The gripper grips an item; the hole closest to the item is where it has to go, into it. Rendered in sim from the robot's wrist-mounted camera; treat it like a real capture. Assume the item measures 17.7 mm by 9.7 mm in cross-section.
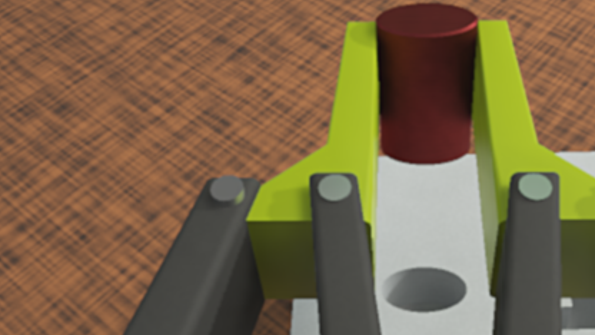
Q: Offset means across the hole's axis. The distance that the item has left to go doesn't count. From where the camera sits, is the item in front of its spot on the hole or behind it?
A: behind
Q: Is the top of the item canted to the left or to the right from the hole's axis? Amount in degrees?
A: 0°
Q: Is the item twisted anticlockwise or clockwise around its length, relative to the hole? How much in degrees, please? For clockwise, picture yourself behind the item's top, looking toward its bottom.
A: Clockwise, 1°
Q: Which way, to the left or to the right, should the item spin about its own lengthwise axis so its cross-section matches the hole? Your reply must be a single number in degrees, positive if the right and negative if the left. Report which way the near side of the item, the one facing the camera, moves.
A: 1
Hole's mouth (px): [423, 289]
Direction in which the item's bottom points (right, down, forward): [0.03, 0.75, 0.66]
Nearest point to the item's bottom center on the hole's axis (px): [426, 162]
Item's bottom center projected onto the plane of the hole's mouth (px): [423, 275]
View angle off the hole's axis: 32°
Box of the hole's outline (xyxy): [381, 267, 466, 312]
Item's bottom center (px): [425, 148]
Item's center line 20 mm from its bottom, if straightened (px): [426, 74]
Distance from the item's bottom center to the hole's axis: 3.6 mm
